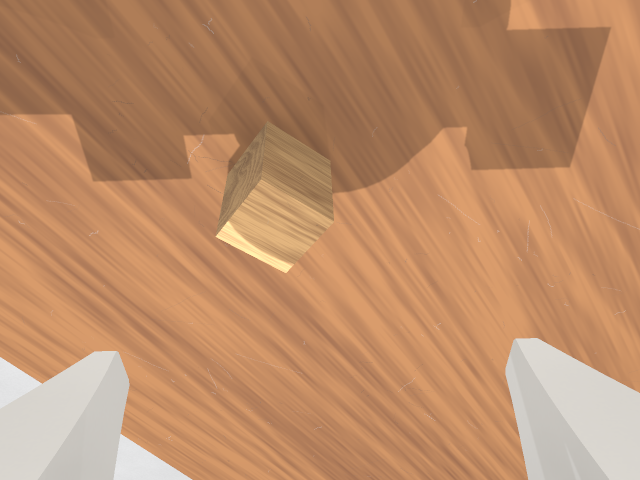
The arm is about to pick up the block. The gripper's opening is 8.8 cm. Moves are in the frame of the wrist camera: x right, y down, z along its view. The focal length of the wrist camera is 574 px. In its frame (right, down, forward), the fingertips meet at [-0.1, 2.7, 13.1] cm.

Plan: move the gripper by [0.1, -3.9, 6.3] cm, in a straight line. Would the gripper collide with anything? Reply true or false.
false

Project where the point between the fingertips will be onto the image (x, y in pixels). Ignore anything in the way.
[321, 207]

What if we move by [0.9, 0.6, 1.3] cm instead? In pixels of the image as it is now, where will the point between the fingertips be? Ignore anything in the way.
[353, 375]

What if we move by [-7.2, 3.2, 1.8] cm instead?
[41, 467]

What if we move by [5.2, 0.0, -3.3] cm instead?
[620, 400]

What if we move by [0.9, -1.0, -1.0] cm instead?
[361, 324]

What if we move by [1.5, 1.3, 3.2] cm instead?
[368, 383]

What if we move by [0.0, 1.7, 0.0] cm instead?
[316, 432]

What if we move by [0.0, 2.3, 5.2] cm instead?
[317, 397]

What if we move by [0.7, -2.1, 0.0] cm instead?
[347, 269]
